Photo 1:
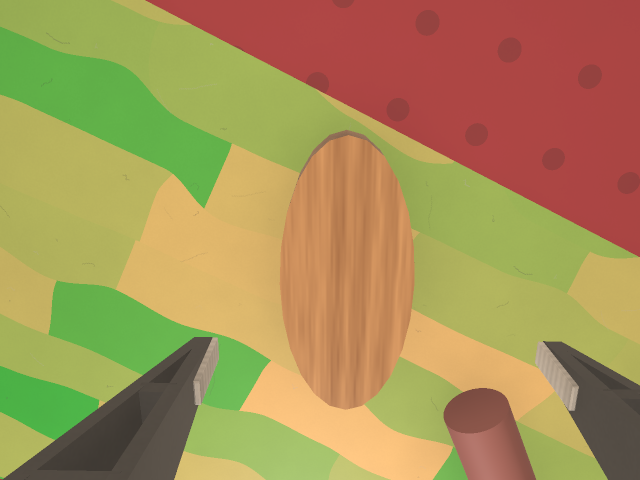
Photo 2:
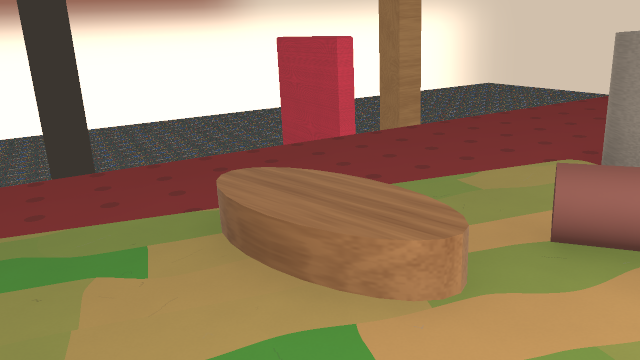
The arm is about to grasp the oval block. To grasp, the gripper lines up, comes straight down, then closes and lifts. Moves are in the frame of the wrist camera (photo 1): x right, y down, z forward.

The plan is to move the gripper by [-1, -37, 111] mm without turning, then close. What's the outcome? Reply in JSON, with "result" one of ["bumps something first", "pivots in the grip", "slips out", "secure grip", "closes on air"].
{"result": "closes on air"}
